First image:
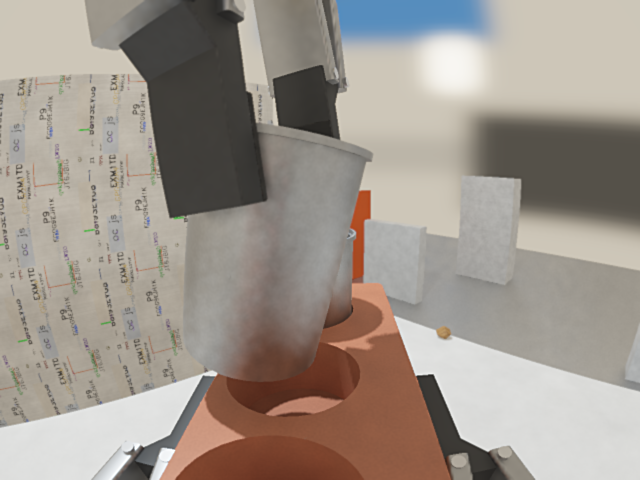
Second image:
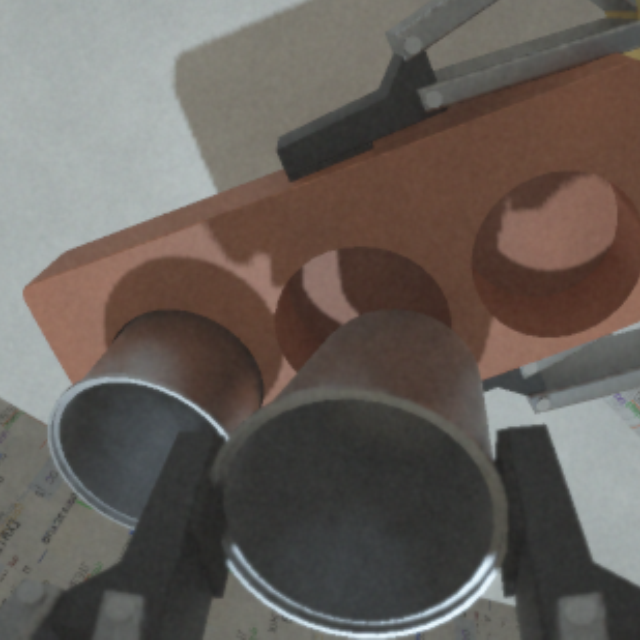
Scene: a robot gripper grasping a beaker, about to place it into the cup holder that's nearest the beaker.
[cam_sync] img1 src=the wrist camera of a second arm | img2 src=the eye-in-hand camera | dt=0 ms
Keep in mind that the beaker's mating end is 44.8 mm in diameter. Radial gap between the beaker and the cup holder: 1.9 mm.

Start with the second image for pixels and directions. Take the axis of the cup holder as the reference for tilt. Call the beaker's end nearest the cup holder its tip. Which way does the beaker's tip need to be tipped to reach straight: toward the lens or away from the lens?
Toward the lens, by 12°.

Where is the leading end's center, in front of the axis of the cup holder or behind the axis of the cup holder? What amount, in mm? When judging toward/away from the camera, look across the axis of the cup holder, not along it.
9.7 mm behind

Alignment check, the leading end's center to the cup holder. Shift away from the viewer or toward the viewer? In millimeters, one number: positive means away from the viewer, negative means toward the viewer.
-9.7

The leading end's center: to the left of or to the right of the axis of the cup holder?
right

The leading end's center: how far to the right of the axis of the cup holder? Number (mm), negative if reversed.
9.4

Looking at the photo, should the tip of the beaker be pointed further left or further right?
It should be pointed further left.

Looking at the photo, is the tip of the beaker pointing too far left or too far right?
It's pointing too far right.
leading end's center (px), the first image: (249, 340)
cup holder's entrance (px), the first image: (292, 372)
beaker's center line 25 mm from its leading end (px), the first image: (260, 271)
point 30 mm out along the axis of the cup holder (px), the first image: (285, 296)
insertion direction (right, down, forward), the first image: [0.04, 0.98, 0.21]
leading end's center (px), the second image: (395, 391)
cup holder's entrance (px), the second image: (362, 328)
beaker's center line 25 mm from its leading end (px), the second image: (383, 431)
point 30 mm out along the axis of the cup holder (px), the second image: (356, 389)
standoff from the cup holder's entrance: 16.0 mm
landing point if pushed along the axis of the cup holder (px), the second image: (395, 359)
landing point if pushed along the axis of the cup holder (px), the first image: (255, 379)

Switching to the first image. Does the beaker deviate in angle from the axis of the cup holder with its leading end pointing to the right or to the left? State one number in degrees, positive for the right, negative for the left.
-14

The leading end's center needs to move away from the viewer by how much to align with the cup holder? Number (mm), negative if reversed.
1.6

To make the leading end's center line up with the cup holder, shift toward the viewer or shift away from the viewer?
away
